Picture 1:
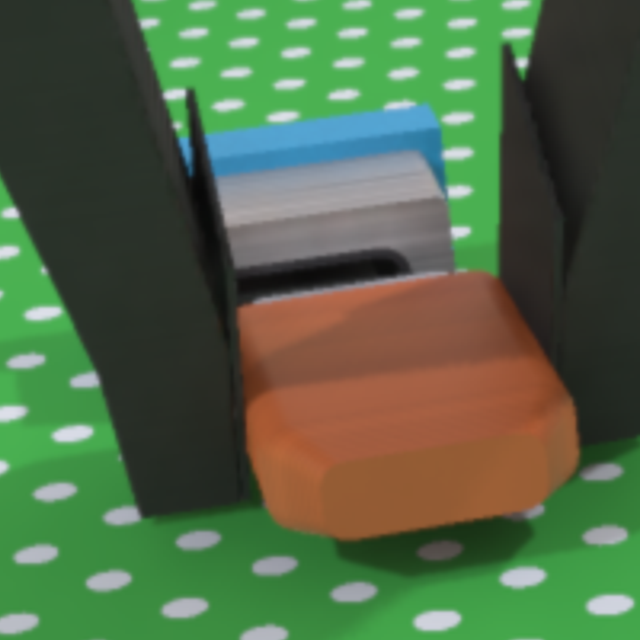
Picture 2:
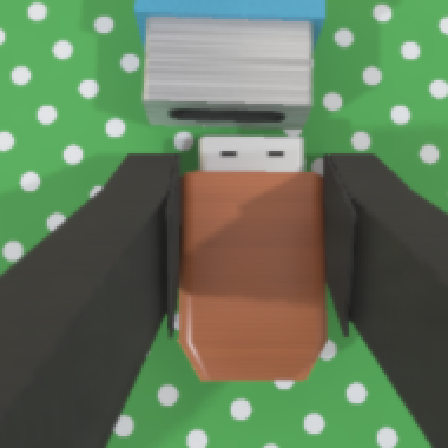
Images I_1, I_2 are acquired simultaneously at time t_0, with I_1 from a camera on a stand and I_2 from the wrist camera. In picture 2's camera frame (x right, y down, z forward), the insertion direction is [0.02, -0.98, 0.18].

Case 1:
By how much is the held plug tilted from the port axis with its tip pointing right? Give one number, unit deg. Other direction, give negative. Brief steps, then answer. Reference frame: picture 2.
Tip at (251, 139)
30 mm back along its center line: (252, 318)
If it were straight, that would be at (247, 318)
The difference has a component of 4.9 px right
At about 6.15 px/mm, that's 4.9 / 6.15 = 0.8 mm
Its back end leans asin(0.8 / 30) = 2° that way, so its tip points left
=> -2

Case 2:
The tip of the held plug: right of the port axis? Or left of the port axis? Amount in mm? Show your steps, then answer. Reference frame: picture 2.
Tip at (251, 139), port at (227, 115)
Gap along the axis ≈ 3.9 mm
Pushed straight in, it lands at (252, 117)
Its miss has a component of 25.2 px right
Scale that way ≈ 5.88 px/mm
Offset = 25.2 / 5.88 = 4.3 mm
=> right, 4.3 mm

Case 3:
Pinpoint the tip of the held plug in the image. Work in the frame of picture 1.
(353, 310)

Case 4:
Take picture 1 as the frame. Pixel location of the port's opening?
(296, 298)

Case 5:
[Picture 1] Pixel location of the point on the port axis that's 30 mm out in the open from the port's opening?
(339, 423)

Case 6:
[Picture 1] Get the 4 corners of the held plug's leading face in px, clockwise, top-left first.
(244, 299), (454, 267), (459, 320), (251, 352)

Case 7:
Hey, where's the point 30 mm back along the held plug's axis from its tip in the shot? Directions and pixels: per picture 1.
(413, 439)

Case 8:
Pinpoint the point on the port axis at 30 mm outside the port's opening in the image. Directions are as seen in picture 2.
(222, 293)

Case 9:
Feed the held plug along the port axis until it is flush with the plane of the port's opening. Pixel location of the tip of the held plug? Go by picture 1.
(347, 295)
